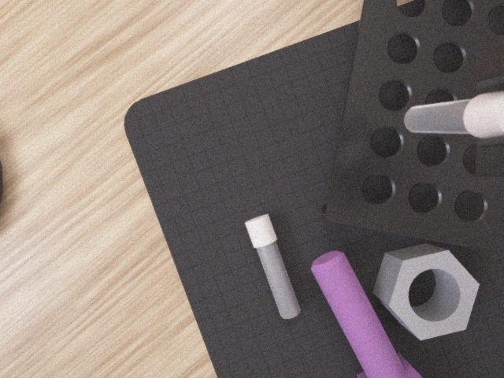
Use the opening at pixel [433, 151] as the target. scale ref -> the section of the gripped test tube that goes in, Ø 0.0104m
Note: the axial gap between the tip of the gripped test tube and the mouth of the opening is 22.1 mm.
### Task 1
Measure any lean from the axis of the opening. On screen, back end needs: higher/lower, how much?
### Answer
Higher, 9.7°

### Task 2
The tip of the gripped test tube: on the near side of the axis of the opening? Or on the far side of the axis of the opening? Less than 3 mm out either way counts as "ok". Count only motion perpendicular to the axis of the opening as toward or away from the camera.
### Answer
near side

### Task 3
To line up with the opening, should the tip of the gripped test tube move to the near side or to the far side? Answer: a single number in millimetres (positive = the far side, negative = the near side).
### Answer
16
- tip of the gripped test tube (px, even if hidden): [415, 119]
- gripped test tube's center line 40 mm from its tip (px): [488, 115]
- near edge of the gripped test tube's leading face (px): [404, 122]
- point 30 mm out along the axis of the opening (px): [478, 142]
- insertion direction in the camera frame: [-0.03, 0.00, 1.00]
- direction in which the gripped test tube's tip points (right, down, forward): [-0.04, -0.17, 0.98]
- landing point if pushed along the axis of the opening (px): [391, 129]
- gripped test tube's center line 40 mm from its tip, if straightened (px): [488, 90]
